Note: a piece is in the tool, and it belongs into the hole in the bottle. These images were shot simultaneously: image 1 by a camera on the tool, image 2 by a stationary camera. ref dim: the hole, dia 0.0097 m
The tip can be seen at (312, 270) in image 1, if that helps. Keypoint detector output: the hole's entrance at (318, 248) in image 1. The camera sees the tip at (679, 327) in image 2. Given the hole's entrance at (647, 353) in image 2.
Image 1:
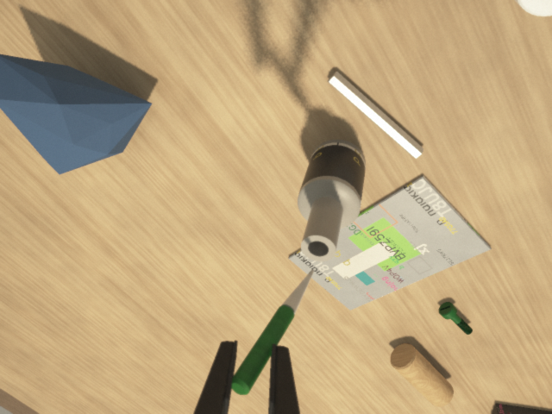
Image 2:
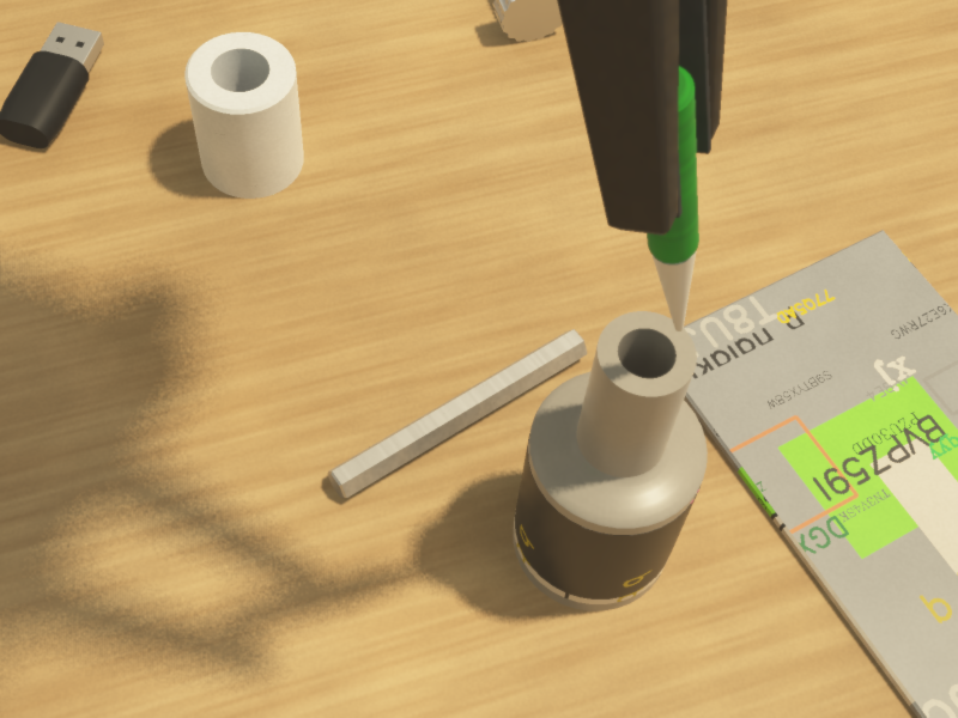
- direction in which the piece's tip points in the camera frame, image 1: [0.42, -0.43, 0.80]
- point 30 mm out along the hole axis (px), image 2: (680, 245)
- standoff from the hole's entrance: 10.5 mm
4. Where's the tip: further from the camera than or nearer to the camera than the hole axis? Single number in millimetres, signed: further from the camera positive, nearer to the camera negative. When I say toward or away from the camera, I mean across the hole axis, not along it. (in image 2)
-0.5
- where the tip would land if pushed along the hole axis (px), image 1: (316, 254)
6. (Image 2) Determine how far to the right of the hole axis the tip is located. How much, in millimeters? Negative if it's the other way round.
3.6
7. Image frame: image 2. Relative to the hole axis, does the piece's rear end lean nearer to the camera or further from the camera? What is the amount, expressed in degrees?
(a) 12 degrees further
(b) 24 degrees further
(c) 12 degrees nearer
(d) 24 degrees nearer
c
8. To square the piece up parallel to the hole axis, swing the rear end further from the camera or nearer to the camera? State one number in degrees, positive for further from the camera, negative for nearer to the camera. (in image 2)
12
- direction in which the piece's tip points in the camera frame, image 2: [0.16, 0.38, 0.91]
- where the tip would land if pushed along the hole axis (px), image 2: (667, 362)
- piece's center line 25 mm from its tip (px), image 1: (290, 305)
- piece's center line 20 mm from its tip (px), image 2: (675, 271)
